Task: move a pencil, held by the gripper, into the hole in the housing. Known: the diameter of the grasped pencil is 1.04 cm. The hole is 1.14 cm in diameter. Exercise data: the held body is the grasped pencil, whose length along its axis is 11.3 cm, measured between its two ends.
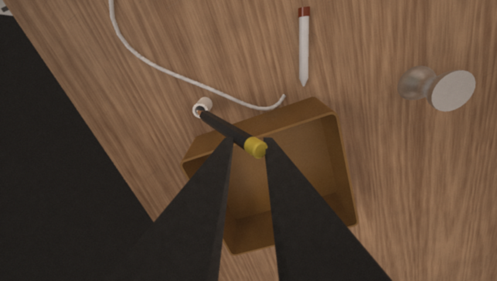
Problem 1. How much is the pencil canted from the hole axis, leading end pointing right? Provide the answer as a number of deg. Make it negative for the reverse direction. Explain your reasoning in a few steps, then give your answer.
Leading end at (197, 110)
50 mm back along its center line: (216, 123)
If it were straight, that would be at (182, 128)
The difference has a component of 32.7 px right
At about 1.26 px/mm, that's 32.7 / 1.26 = 26.0 mm
Its back end leans asin(26.0 / 50) = 31° that way, so its leading end points left
So: -31

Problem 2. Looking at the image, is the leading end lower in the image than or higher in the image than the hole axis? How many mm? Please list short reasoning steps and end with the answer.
Leading end at (197, 110), hole at (200, 110)
Gap along the axis ≈ 12.7 mm
Pushed straight in, it lands at (199, 107)
Its miss has a component of 3.6 px up in the image
Scale that way ≈ 0.93 px/mm
Offset = 3.6 / 0.93 = 3.9 mm
So: higher, 3.9 mm

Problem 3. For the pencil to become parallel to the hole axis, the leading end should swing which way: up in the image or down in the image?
up

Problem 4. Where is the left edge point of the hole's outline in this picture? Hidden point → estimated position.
(194, 110)

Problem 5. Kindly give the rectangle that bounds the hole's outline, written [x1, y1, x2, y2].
[194, 105, 205, 116]

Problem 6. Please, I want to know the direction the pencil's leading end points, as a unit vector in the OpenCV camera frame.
[-0.52, -0.31, 0.80]
